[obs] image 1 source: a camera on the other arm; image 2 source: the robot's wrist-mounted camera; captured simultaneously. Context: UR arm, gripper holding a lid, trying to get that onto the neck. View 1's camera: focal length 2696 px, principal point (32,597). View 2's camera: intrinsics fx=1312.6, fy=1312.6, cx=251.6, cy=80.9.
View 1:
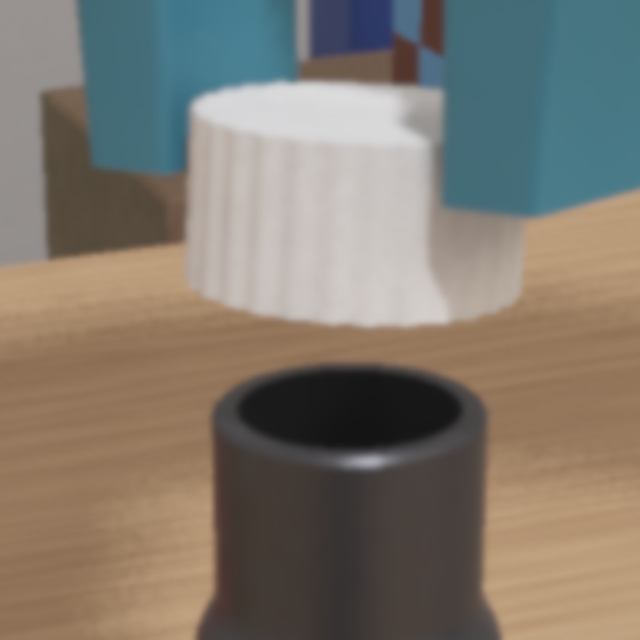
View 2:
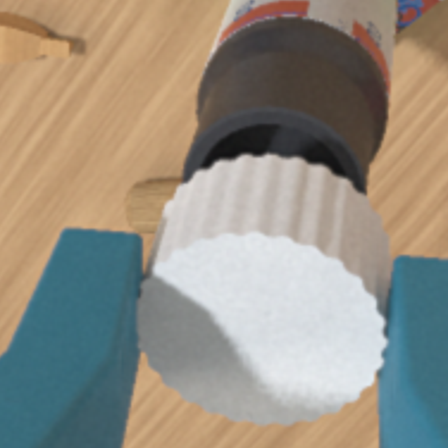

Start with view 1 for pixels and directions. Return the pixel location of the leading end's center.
(351,283)

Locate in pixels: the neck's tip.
(349,408)

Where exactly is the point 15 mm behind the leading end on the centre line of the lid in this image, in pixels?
(362,113)

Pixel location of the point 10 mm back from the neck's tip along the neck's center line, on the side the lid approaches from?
(349,301)

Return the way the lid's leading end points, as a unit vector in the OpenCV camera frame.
[-0.02, 0.94, 0.35]

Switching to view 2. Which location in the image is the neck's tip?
(272,191)

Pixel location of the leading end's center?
(273,251)

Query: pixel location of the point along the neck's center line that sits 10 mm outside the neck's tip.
(263,232)

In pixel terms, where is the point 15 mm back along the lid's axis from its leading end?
(258,333)

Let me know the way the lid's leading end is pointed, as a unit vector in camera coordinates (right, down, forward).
[0.13, -0.52, 0.85]

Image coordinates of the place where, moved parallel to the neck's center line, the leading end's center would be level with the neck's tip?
(282,207)

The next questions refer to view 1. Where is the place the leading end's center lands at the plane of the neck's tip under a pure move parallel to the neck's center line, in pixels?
(350,397)

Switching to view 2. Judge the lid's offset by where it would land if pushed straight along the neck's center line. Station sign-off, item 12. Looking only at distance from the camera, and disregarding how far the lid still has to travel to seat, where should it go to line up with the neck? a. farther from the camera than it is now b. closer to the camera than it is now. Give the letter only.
b

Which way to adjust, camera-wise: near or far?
Near.

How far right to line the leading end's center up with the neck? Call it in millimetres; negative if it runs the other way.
-2

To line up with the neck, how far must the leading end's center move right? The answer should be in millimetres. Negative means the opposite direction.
-2

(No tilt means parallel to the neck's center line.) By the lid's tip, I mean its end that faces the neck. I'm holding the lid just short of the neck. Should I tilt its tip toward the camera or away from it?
Away from the camera.

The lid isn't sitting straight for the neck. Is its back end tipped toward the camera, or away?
Away
